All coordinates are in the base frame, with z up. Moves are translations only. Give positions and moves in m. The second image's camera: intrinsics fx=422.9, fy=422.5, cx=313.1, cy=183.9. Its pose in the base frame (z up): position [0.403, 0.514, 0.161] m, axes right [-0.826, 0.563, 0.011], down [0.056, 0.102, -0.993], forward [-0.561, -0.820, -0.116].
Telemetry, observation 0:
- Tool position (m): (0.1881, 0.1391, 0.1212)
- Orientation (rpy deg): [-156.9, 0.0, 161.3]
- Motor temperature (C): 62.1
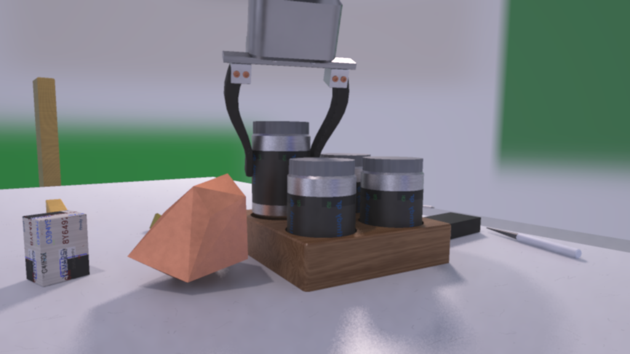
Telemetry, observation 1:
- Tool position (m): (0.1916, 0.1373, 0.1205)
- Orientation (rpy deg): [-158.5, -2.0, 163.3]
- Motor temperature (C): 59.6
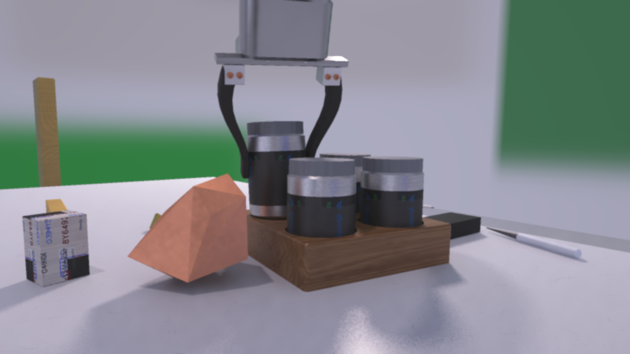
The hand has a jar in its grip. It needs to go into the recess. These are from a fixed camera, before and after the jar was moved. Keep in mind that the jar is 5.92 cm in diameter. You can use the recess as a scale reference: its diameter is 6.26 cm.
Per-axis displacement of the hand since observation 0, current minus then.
(0.0035, -0.0018, -0.0007)
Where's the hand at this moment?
(0.1916, 0.1373, 0.1205)
